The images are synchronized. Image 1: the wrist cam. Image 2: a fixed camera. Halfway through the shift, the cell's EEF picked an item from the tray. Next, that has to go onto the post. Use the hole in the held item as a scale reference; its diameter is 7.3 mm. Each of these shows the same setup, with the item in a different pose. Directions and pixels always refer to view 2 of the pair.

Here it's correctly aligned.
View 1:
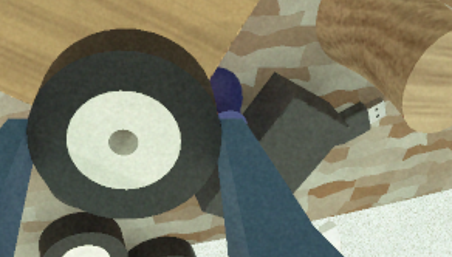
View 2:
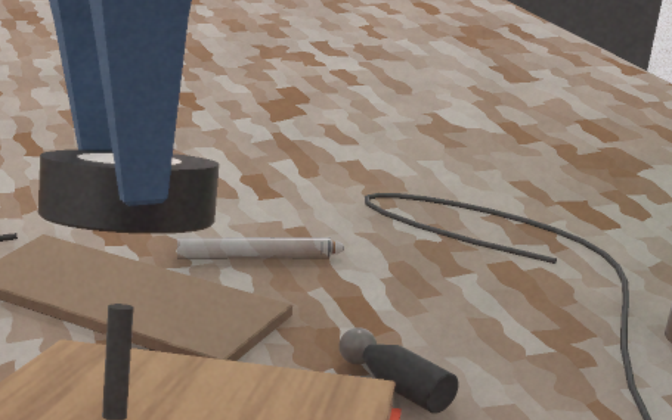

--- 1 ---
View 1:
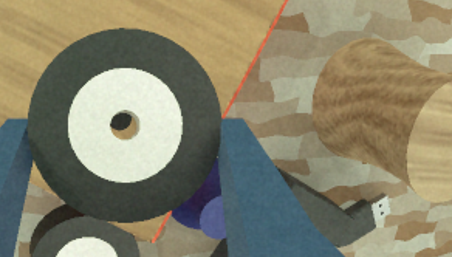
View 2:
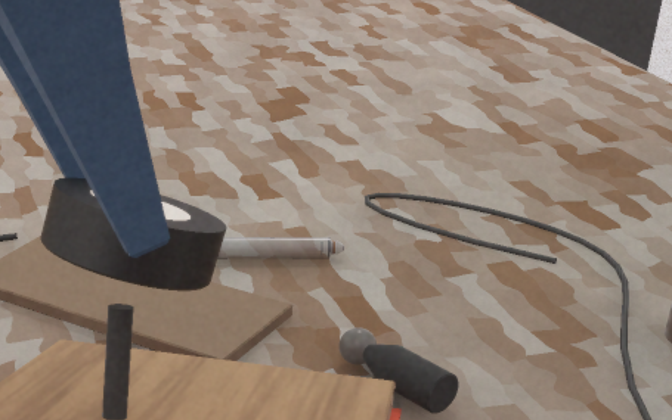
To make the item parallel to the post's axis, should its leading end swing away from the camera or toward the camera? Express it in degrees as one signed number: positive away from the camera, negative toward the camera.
-2

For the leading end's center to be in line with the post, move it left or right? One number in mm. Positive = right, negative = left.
-0.4
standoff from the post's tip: 13.1 mm

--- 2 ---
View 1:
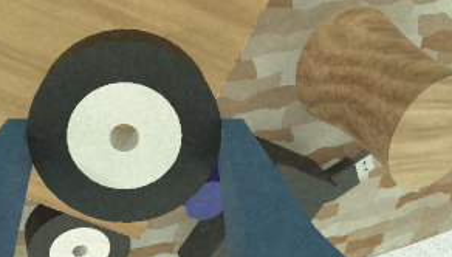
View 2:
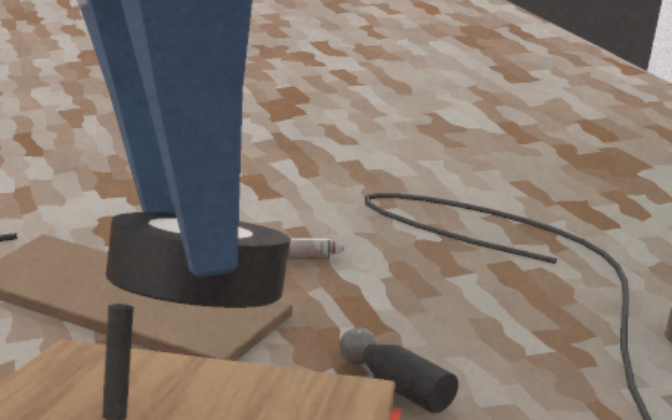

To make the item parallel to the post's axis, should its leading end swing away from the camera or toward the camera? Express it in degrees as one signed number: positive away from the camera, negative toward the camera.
0

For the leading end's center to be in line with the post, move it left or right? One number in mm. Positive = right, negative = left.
-19.2
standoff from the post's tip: 7.6 mm

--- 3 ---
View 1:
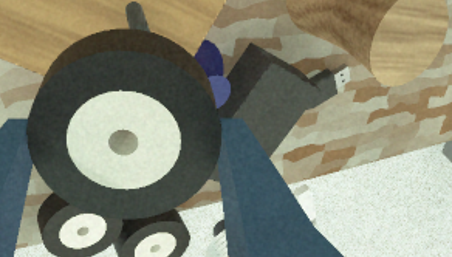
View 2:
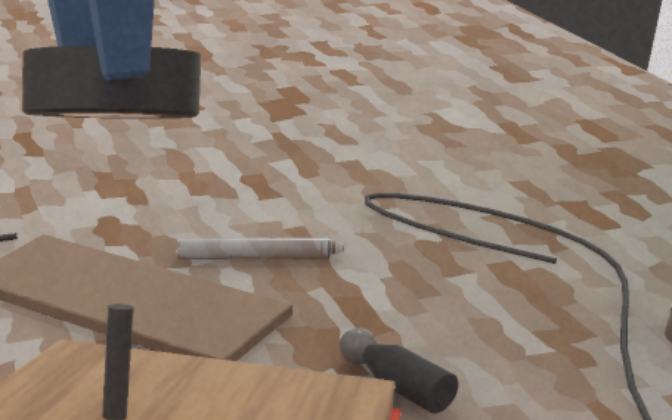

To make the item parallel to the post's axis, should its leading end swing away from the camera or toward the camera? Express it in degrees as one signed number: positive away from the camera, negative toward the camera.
6

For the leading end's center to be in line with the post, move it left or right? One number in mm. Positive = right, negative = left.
5.8
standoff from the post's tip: 50.9 mm

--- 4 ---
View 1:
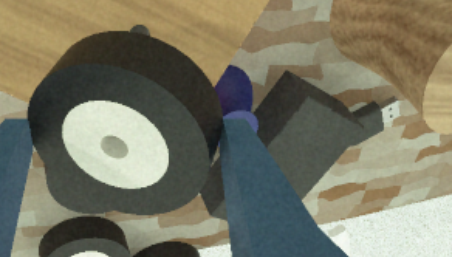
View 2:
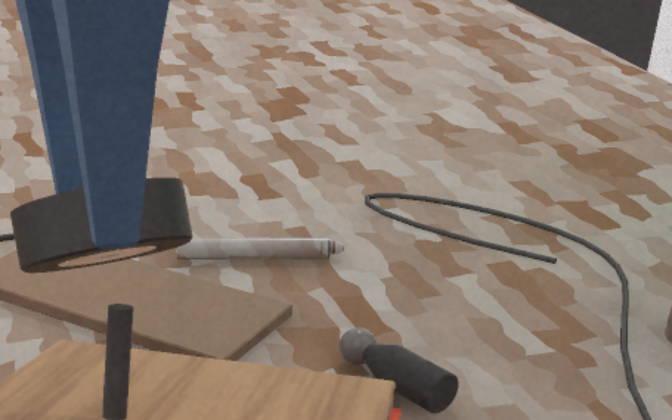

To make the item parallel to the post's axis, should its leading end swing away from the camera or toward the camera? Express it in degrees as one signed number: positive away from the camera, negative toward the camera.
15

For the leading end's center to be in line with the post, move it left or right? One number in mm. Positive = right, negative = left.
4.6
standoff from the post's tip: 13.9 mm

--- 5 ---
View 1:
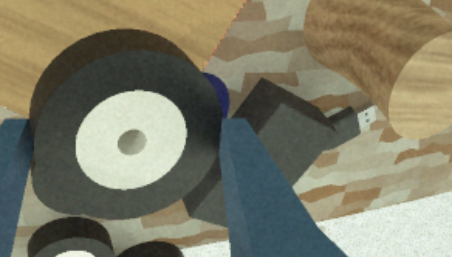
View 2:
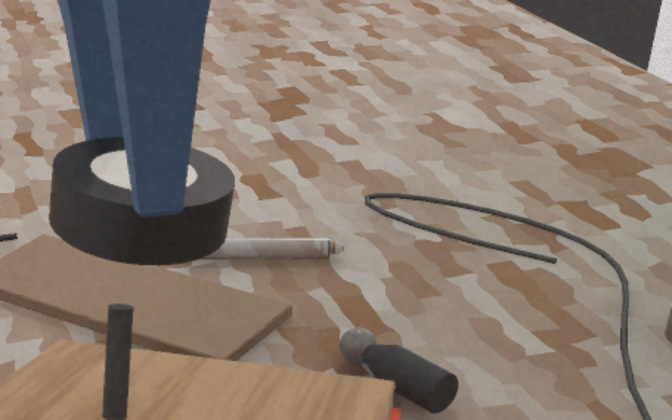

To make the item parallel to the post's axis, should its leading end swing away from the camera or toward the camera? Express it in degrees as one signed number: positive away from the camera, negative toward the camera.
-15

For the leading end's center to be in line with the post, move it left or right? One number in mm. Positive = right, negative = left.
-3.2
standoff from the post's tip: 22.9 mm
